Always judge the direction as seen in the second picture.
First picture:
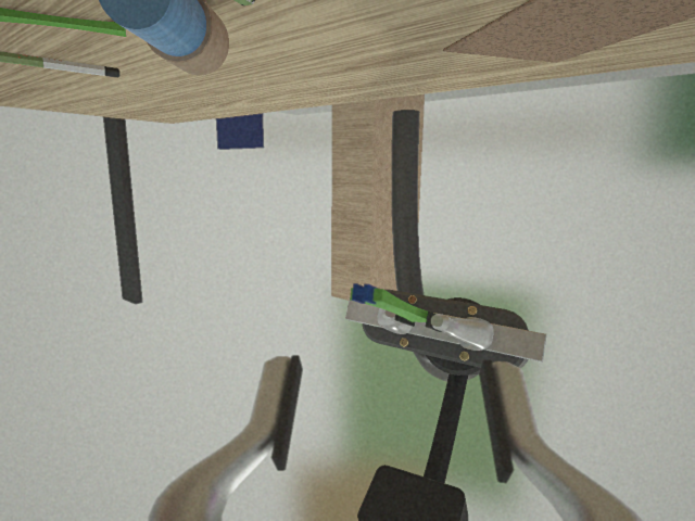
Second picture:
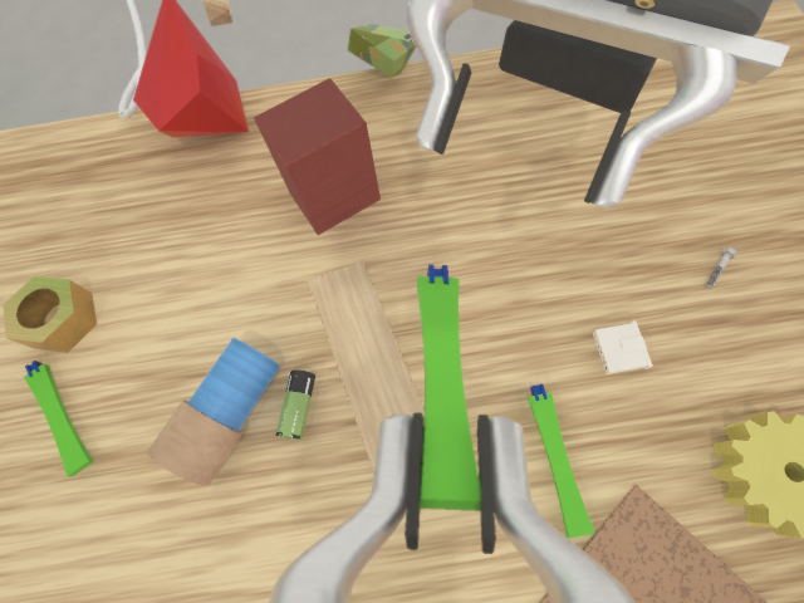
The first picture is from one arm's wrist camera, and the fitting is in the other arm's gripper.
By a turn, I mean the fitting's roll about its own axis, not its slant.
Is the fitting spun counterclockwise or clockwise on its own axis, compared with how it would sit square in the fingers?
clockwise

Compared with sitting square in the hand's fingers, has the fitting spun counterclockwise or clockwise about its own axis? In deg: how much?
7 degrees clockwise

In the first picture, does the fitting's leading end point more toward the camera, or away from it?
toward
